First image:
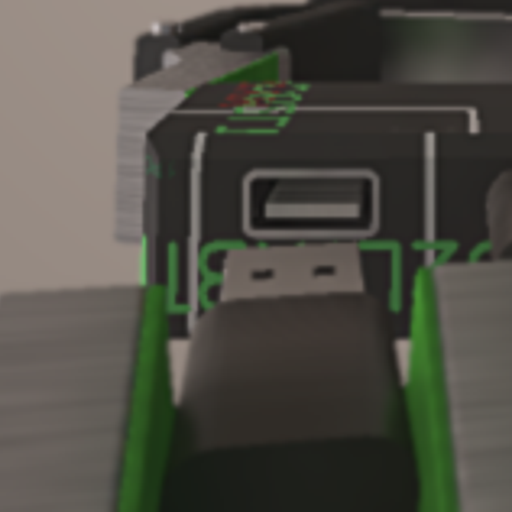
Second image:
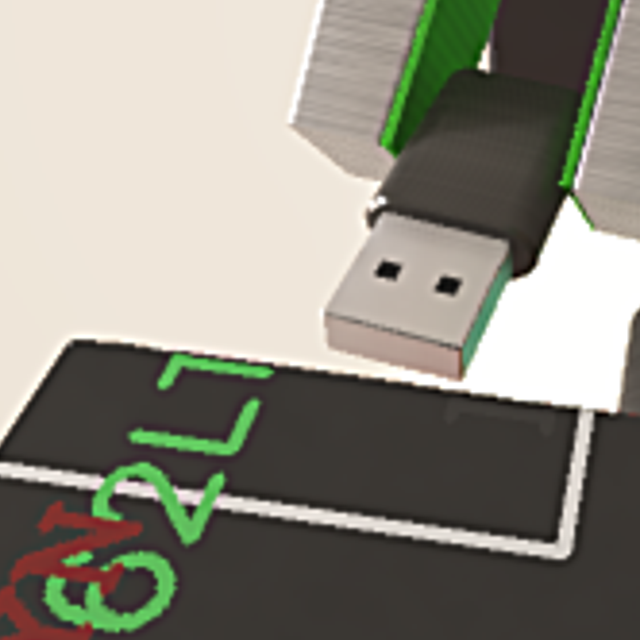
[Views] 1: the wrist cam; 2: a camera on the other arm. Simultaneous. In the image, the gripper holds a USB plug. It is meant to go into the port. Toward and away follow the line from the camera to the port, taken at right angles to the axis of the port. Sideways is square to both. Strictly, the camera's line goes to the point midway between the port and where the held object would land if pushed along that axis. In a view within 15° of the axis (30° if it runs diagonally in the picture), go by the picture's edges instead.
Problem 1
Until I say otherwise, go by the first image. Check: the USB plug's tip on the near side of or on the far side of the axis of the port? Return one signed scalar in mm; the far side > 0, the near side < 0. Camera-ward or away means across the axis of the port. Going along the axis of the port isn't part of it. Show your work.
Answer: The first image: tip at (293, 269), port at (311, 203)
The second image: tip at (391, 349), port at (351, 489)
Let g be the gap along the axis, d the offset away from the first image's camera, and s the offset to the right in the first image
s ≈ 0.8 mm
In the first image it looks 5.6 mm out along the axis: 0.32 g + 0.95 d - 0.01 s = 5.6
In the second image it looks 10.5 mm out along the axis: 0.82 g + 0.45 d + 0.35 s = 10.5
Solving: g = 11.3 mm, d = 2.1 mm
Answer: 2.1

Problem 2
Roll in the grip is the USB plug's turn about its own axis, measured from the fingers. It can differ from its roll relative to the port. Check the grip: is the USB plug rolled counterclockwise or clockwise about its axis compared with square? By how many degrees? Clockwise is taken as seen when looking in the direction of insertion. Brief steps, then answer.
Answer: Across its tip, its midline runs from (226, 273) to (358, 265)
Square in the fingers, that would run from (226, 273) to (358, 265)
So it's rolled about 0°
Answer: 0°

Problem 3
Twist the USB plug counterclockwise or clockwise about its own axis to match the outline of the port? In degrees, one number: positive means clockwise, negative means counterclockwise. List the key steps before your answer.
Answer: Across its tip, its midline runs from (226, 273) to (358, 265)
Matched to the port, that would run from (226, 273) to (358, 265)
So it's rolled about 0°
Answer: 0

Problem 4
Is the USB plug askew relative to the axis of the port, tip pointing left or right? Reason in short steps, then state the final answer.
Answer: Tip at (293, 269)
30 mm back along its center line: (291, 485)
If it were straight, that would be at (220, 453)
The difference has a component of 78.0 px right
At about 15.88 px/mm, that's 78.0 / 15.88 = 4.9 mm
Its rear end leans asin(4.9 / 30) = 9° that way, so its tip points left
Answer: left
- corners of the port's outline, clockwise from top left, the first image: (249, 177), (372, 177), (372, 230), (248, 230)
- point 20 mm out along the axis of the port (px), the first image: (278, 280)
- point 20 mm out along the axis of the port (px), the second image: (420, 293)
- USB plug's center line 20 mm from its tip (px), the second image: (480, 182)
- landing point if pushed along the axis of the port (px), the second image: (348, 468)
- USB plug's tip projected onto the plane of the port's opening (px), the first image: (310, 227)
